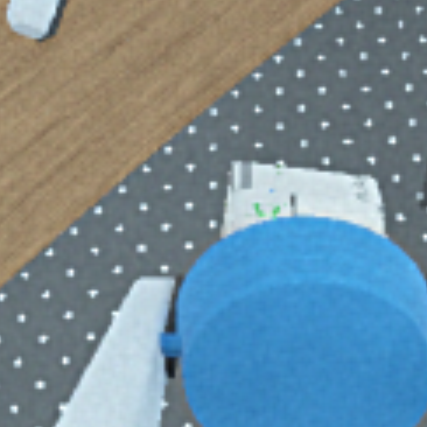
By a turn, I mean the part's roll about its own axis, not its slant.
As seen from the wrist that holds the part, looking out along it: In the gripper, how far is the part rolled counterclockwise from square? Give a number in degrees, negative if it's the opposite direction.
-9
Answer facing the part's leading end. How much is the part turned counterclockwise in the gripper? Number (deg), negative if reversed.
+9
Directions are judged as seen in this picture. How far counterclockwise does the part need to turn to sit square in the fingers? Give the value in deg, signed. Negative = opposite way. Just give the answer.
+9
